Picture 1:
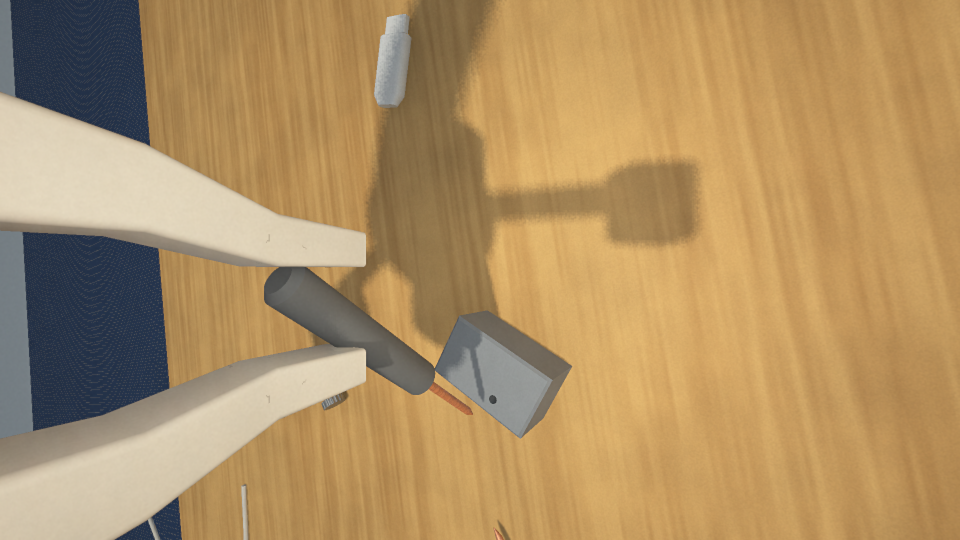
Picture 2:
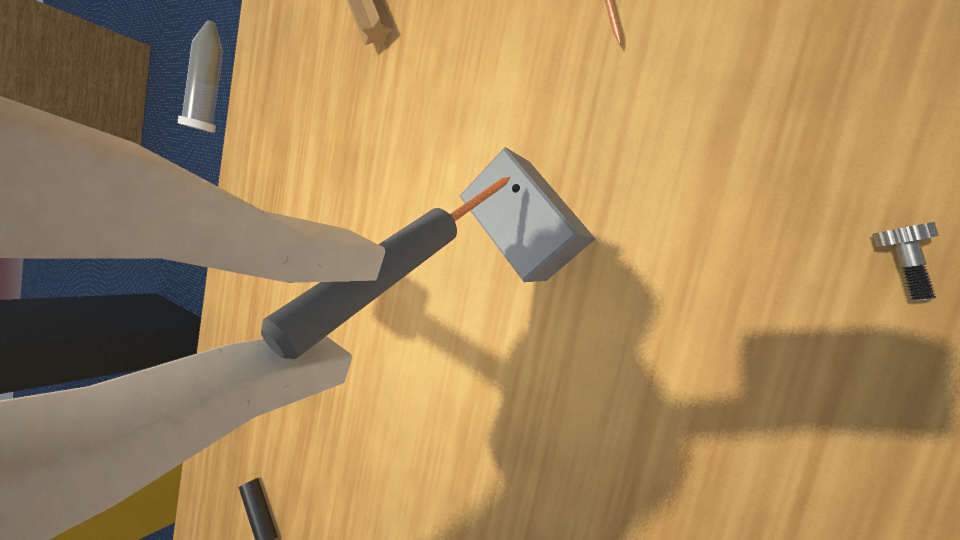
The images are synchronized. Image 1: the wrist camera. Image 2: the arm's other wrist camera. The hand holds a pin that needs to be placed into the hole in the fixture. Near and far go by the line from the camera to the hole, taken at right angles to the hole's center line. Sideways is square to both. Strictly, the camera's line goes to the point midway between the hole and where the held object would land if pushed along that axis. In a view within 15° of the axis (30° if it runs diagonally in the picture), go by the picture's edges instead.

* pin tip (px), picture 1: (472, 414)
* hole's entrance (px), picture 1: (492, 399)
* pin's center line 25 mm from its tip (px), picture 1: (443, 394)
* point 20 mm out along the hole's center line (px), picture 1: (469, 413)
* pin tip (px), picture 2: (510, 177)
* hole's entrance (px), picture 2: (515, 188)
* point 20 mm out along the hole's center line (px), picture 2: (494, 179)
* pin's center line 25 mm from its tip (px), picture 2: (472, 203)
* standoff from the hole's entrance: 13.3 mm
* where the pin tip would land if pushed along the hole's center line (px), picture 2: (523, 183)
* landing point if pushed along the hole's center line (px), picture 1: (487, 405)
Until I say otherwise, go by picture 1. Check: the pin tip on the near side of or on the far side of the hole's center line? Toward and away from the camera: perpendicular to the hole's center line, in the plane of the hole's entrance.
far side
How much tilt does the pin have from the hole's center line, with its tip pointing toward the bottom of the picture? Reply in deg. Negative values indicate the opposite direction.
28
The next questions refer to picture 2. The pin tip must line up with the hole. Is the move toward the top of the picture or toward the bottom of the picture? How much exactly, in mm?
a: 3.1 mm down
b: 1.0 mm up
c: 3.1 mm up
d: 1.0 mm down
a
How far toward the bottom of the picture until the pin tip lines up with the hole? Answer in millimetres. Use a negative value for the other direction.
3.1
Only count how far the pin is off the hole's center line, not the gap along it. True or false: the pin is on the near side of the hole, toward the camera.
True
